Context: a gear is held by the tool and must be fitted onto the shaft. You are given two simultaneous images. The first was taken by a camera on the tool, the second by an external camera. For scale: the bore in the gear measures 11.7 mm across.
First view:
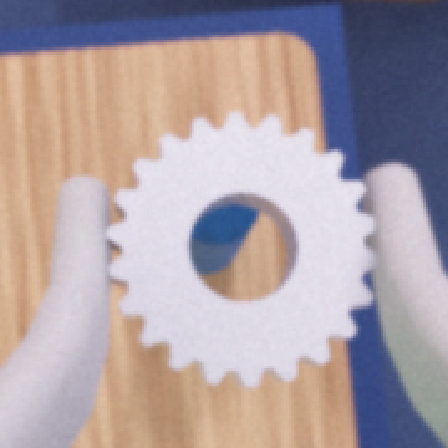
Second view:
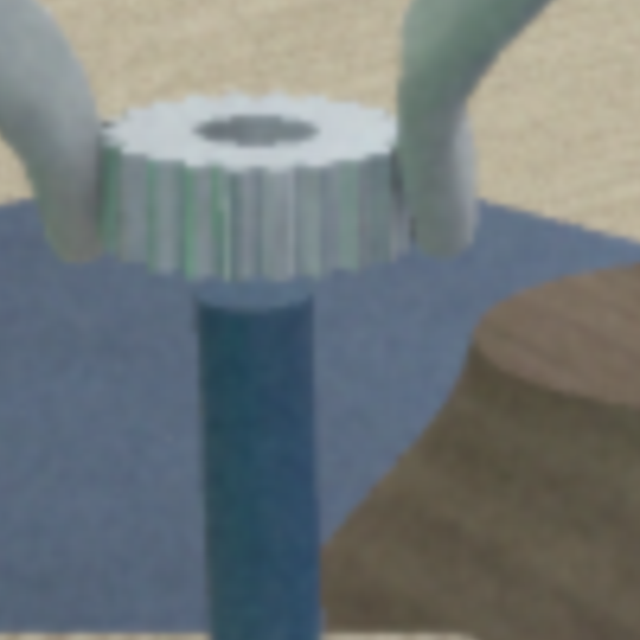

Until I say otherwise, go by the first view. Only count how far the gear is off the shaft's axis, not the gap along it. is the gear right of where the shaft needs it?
yes
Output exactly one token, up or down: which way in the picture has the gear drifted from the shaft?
down
